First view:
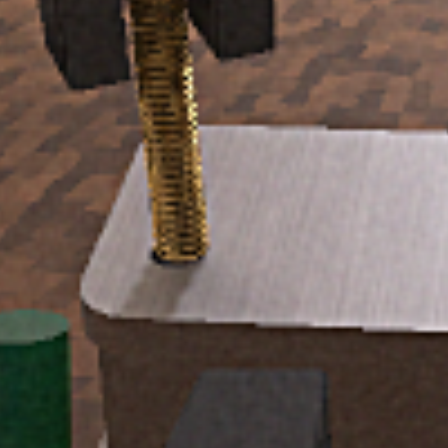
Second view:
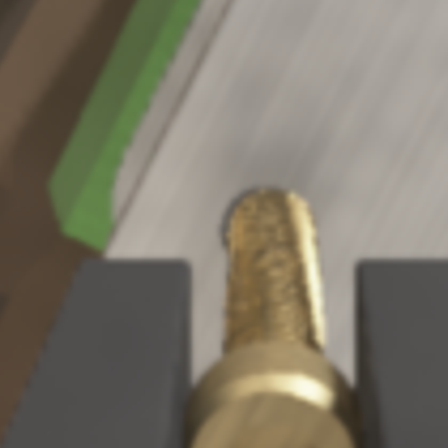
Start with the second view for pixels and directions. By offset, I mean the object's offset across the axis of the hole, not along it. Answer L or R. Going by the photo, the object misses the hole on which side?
R
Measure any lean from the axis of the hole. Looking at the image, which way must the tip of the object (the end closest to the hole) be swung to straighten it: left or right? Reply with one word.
left
